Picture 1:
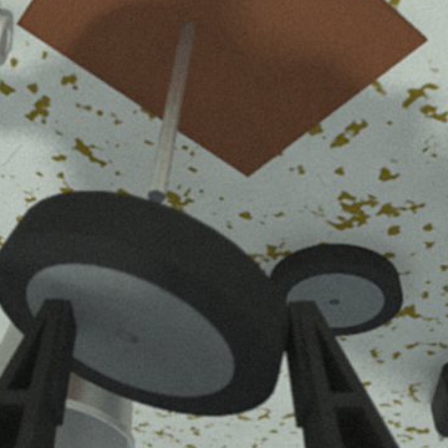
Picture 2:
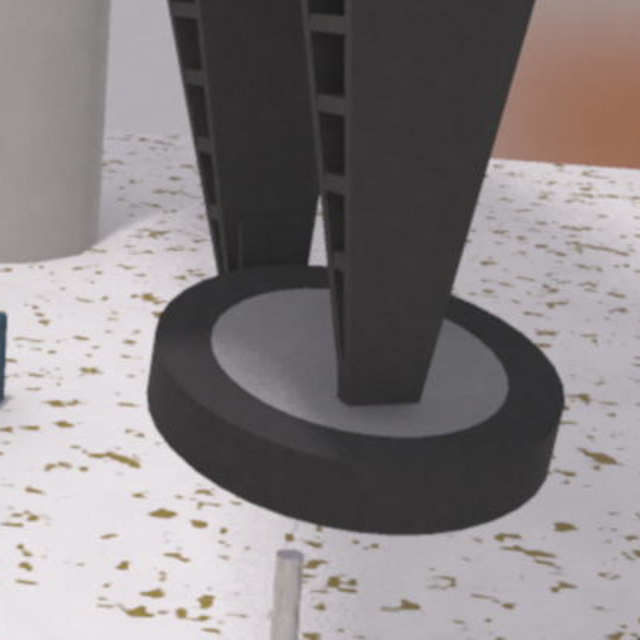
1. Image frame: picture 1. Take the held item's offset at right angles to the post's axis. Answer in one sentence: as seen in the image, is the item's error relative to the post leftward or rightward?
Its error is rightward.
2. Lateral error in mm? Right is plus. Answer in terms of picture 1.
1.3 mm
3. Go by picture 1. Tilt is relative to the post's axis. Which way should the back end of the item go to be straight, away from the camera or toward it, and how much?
Toward the camera, 2 degrees.
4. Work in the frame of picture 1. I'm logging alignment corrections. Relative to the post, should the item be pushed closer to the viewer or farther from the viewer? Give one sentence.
It should be pushed closer to the viewer.
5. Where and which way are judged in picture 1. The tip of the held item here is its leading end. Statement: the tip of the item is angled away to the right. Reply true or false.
true
